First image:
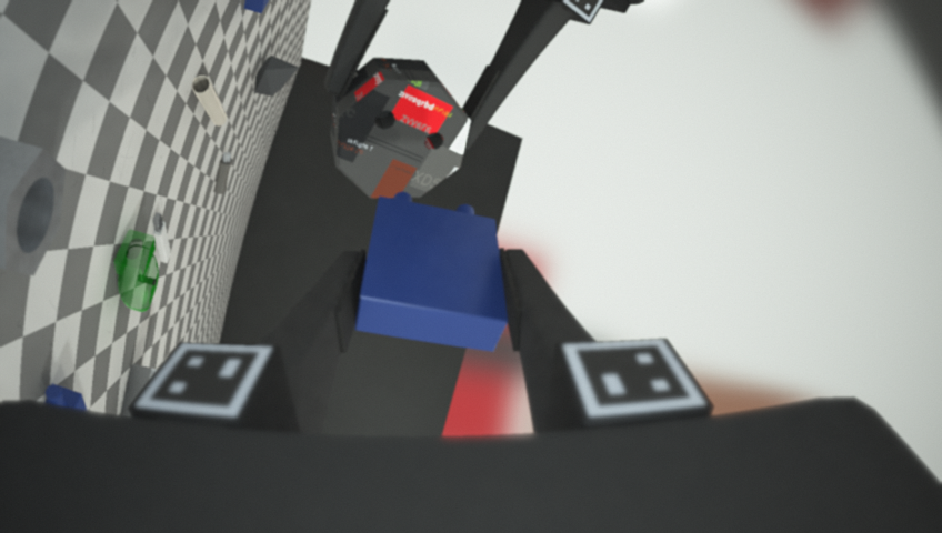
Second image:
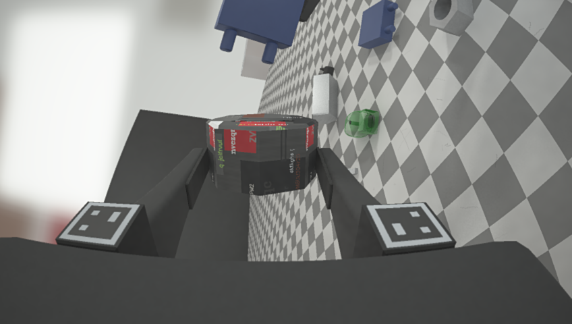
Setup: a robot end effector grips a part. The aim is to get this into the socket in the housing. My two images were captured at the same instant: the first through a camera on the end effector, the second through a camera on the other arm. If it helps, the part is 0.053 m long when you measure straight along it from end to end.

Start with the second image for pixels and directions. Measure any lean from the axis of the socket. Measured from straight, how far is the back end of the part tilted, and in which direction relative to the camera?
6°, away from the camera

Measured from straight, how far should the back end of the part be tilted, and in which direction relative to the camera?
6°, toward the camera

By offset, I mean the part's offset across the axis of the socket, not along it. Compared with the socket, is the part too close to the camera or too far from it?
Too far

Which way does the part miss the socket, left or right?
left

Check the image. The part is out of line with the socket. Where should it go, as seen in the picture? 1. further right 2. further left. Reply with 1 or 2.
1

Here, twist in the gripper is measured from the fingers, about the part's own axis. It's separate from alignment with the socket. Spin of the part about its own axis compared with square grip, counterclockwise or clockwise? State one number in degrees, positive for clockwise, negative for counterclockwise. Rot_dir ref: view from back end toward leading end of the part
15

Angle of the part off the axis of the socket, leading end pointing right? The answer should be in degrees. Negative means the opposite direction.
-15

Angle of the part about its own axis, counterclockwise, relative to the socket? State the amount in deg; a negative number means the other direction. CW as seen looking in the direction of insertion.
19
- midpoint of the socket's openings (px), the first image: (410, 130)
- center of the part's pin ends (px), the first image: (434, 204)
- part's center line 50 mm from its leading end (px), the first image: (430, 317)
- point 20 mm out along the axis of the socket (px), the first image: (423, 157)
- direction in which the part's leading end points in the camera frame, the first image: [-0.04, -0.66, 0.75]
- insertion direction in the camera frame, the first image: [-0.31, -0.66, 0.69]
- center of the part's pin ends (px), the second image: (246, 56)
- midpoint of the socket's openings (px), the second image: (262, 120)
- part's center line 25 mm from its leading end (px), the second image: (260, 8)
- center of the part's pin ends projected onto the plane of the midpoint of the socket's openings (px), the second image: (246, 118)
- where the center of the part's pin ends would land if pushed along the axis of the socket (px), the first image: (414, 161)
